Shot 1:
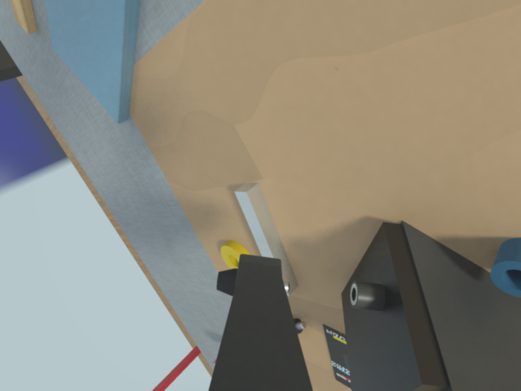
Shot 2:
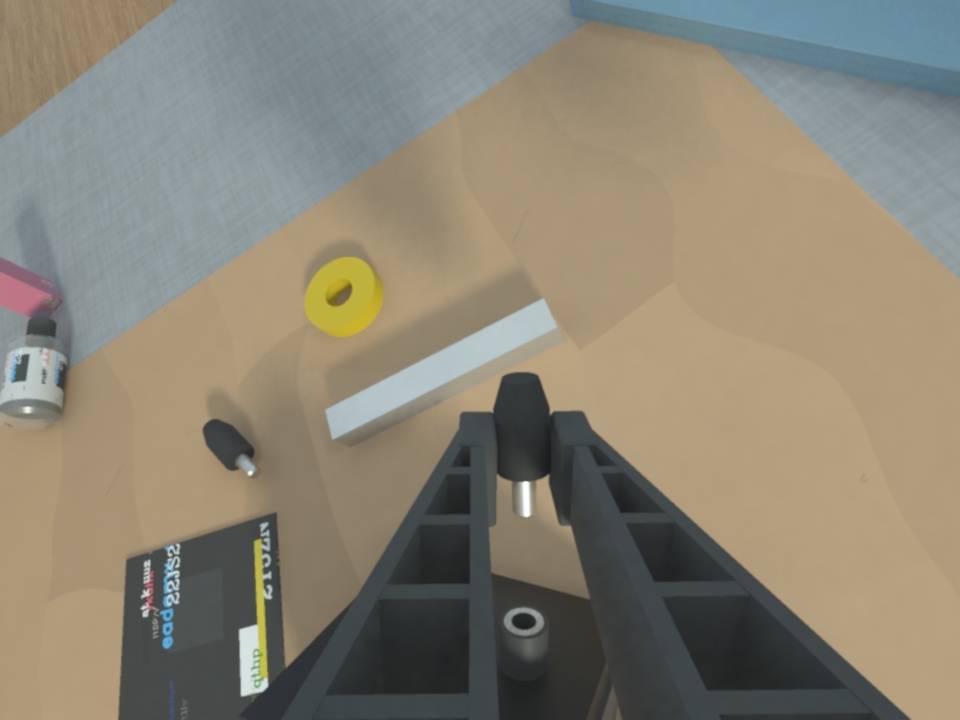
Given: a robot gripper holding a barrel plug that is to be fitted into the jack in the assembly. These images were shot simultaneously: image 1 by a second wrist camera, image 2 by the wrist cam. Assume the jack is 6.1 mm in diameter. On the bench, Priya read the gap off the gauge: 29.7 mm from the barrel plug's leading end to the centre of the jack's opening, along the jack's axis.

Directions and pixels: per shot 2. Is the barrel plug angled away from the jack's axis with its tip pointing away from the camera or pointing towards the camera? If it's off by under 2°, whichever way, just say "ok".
ok
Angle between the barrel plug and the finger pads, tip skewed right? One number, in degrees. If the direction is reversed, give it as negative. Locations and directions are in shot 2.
3
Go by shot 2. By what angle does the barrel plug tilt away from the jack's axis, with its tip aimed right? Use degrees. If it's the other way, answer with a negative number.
2
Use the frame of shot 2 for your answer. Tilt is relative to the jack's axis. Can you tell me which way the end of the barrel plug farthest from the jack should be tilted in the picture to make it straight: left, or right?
Right
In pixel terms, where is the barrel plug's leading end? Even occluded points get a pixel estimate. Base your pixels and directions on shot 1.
[289, 287]
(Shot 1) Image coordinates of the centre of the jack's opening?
[353, 294]
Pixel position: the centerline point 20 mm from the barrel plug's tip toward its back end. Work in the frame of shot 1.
[245, 283]
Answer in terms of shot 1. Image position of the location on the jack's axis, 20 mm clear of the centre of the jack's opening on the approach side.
[310, 288]
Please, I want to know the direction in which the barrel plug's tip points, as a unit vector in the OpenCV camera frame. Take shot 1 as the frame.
[1.00, 0.10, 0.01]
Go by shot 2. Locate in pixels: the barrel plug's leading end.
[524, 513]
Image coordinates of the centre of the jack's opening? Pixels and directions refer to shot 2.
[523, 621]
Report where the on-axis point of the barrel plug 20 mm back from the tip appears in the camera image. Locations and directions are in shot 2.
[522, 431]
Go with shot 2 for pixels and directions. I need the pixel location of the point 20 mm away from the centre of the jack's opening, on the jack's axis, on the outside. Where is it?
[524, 548]
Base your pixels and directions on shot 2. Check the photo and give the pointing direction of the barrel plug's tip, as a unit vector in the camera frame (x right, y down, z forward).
[0.05, 0.96, 0.28]
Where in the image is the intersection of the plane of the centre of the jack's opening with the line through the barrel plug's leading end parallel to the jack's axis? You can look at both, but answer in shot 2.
[524, 623]
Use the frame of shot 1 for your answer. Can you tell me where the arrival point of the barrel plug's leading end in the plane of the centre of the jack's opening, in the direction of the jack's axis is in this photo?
[354, 295]
